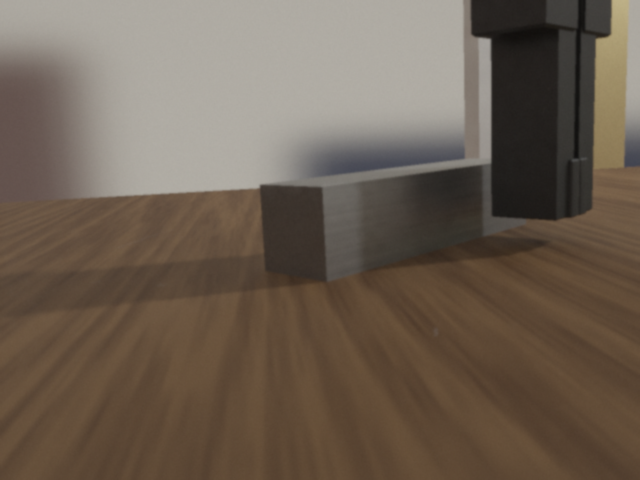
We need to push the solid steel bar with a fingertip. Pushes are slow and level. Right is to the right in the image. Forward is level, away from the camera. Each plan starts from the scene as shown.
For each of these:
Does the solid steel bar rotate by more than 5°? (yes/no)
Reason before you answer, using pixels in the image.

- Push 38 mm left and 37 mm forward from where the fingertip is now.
Center of mass: (412, 207)
Path: (542, 213) to (421, 206)
Looking along the push, its line passes 29 mm right of the center of mass.
Pushing on the right turns it counterclockwise.
Answer: yes

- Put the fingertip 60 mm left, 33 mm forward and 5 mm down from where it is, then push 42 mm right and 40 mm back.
Center of mass: (412, 207)
Path: (368, 221) to (496, 232)
Looking along the push, its line passes 11 mm left of the center of mass.
Pushing on the left turns it clockwise.
Answer: yes

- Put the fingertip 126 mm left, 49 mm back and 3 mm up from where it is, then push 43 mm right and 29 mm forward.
Center of mass: (412, 207)
Path: (157, 245) to (310, 223)
The line of the push goes through the center of mass.
That leaves almost no lever to turn it.
Answer: no

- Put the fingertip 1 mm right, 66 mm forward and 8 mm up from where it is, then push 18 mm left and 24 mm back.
Center of mass: (412, 207)
Path: (494, 176) to (467, 183)
Looking along the push, its line passes 1 mm left of the center of mass.
That leaves almost no lever to turn it.
Answer: no

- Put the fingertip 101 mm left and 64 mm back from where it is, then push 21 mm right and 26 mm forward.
Center of mass: (412, 207)
Path: (238, 264) to (318, 243)
The line of the push goes through the center of mass.
That leaves almost no lever to turn it.
Answer: no

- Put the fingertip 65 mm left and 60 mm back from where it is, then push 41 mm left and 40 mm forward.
Center of mass: (412, 207)
Path: (373, 252) to (239, 235)
Looking along the push, its line passes 60 mm left of the center of mass.
Pushing on the left turns it clockwise.
Answer: yes
